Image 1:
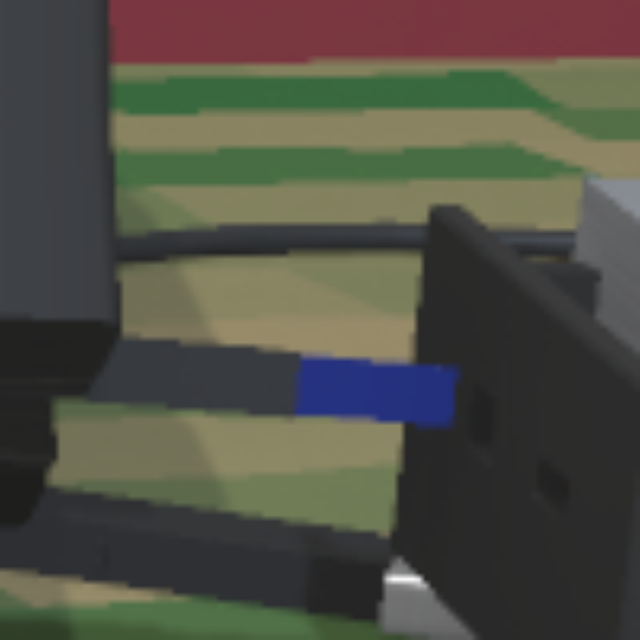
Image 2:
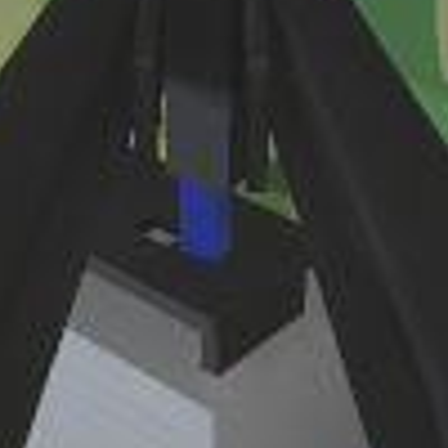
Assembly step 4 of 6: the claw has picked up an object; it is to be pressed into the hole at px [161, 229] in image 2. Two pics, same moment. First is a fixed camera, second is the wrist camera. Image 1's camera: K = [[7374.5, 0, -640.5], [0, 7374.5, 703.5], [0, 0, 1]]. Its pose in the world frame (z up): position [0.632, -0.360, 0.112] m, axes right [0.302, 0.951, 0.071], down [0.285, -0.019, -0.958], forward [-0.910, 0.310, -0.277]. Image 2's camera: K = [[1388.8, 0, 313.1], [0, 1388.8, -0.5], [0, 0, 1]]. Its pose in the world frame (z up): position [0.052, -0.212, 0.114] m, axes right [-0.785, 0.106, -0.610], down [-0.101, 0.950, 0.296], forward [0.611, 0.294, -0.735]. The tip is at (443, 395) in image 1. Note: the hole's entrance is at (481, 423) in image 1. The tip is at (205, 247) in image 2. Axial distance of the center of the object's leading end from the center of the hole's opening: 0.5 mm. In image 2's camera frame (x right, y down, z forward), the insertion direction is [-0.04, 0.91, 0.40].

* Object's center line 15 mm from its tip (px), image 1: (236, 379)
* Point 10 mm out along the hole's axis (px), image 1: (341, 417)
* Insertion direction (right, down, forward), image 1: [0.99, 0.03, 0.13]
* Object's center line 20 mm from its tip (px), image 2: (205, 121)
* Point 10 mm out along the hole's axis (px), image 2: (161, 167)
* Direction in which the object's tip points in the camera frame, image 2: [-0.04, 0.90, 0.44]
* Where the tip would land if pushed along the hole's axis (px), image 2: (205, 250)
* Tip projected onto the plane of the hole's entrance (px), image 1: (450, 396)

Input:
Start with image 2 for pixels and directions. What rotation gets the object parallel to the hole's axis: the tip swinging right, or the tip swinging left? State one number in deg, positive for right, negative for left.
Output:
-1

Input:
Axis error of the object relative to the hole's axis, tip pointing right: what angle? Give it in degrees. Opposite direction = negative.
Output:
1

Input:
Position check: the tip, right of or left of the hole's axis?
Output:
Right

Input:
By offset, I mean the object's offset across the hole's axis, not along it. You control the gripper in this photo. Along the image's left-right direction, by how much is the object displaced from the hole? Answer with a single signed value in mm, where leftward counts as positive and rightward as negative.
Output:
-6.1 mm

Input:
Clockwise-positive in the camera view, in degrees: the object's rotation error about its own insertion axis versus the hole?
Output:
-12°

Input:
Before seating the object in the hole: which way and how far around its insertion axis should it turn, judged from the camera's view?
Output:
clockwise 12°

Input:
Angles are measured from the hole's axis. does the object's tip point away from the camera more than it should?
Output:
yes

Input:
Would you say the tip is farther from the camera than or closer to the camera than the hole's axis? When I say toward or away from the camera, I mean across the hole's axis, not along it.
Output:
Closer

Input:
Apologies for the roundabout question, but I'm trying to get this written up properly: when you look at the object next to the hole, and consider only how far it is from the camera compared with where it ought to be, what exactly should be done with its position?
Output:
Move it farther from the camera
